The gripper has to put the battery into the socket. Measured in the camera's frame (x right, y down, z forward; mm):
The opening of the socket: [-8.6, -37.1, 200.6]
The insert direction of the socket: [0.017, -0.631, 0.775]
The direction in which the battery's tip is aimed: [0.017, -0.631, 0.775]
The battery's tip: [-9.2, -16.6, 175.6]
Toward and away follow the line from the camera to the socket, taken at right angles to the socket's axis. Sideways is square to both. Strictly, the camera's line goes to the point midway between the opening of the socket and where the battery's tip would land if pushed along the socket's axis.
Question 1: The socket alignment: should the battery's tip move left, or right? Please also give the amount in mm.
0 mm
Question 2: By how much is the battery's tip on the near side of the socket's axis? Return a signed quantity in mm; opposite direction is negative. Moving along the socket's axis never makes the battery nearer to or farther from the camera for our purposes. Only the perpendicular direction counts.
0
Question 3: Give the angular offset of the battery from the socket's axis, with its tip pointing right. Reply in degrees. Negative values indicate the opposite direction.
0
